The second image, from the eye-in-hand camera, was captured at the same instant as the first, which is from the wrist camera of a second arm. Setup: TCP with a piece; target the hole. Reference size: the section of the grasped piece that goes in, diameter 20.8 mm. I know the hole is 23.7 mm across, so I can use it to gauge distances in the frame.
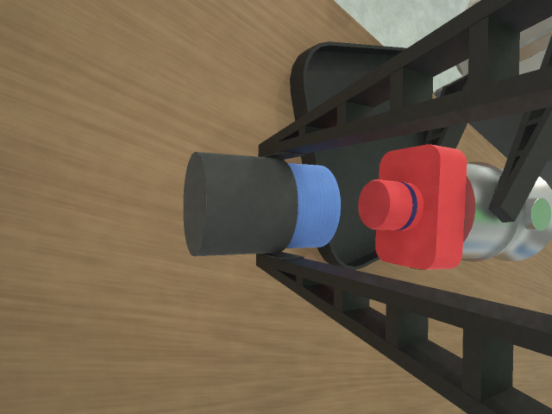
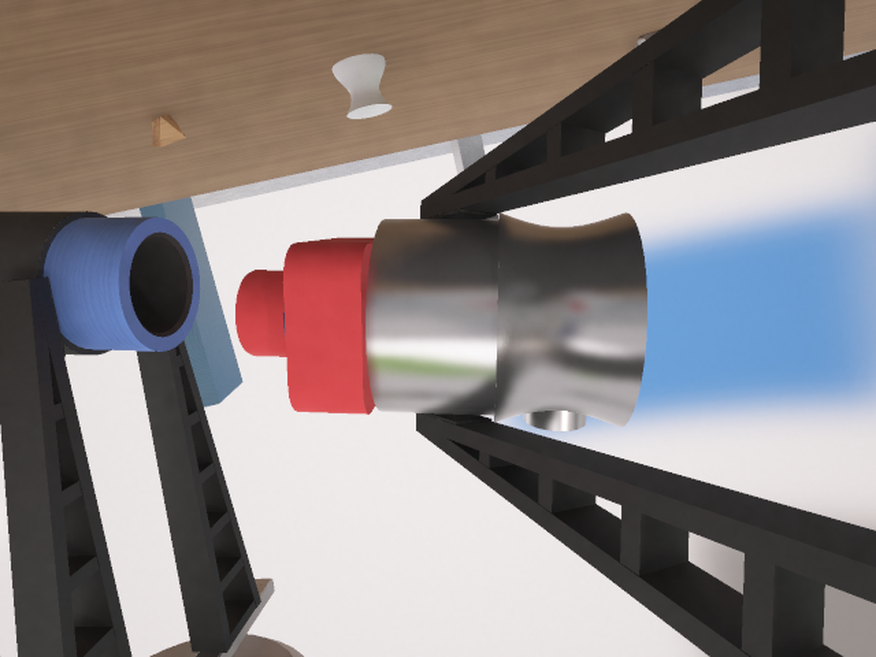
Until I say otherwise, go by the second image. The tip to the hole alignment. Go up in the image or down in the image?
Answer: Up
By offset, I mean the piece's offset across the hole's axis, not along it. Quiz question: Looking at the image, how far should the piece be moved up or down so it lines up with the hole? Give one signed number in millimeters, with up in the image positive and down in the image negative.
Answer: +6.4 mm
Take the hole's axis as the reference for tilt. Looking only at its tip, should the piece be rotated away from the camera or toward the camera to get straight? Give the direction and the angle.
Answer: Away from the camera, 2°
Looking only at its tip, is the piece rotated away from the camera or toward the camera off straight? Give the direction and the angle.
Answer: Toward the camera, 2°
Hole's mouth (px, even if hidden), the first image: [316, 206]
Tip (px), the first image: [373, 204]
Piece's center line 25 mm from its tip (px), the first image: [417, 207]
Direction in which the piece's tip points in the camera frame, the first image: [-0.91, -0.06, -0.42]
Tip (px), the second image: [253, 313]
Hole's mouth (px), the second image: [164, 285]
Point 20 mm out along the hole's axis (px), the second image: [240, 286]
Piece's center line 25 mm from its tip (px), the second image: [355, 315]
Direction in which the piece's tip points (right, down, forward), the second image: [-1.00, -0.02, 0.09]
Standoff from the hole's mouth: 23.3 mm
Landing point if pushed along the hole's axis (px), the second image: [163, 311]
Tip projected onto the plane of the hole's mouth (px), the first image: [325, 203]
